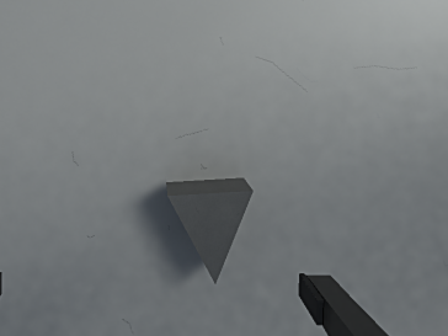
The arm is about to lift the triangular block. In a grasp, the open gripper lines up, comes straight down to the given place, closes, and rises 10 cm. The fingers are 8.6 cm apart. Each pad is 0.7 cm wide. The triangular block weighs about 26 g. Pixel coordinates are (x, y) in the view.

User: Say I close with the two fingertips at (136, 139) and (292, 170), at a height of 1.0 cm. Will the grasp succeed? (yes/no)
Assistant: no
